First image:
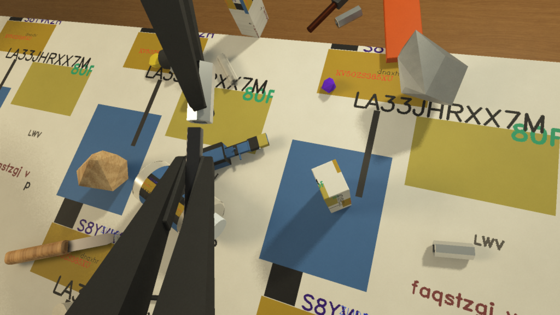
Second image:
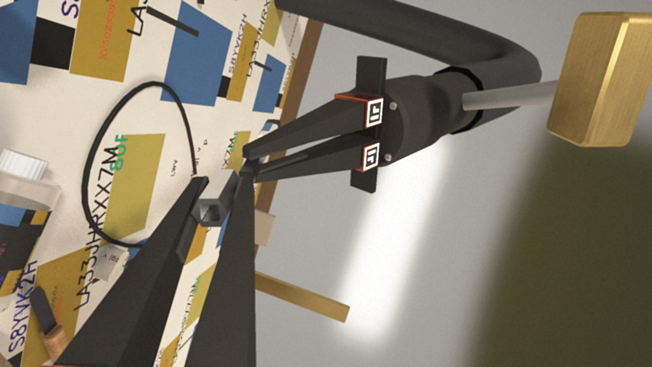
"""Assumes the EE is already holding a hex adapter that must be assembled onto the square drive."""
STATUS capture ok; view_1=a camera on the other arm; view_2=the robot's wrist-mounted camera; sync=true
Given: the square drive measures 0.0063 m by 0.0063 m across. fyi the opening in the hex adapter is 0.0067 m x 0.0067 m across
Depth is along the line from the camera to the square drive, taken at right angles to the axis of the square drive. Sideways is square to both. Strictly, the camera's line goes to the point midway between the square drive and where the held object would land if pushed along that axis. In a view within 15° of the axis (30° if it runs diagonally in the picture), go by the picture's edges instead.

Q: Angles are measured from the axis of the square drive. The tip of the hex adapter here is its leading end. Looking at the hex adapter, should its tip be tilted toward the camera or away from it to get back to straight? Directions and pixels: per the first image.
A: toward
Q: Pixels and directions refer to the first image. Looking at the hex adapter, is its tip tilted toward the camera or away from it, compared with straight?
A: away
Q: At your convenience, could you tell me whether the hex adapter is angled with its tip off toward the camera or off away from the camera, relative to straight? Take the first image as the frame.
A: Away
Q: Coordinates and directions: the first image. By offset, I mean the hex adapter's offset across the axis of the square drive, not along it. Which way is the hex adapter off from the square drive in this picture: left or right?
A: right
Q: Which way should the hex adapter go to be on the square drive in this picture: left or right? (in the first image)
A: left
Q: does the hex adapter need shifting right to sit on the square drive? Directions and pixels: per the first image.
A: no
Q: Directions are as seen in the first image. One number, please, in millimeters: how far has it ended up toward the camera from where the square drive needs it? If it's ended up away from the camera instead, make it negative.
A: -7.0 mm
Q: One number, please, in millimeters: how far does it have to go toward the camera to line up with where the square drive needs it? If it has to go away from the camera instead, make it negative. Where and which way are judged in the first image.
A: +7.0 mm
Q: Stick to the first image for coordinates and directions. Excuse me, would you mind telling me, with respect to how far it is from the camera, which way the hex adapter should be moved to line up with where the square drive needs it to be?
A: Nearer the camera
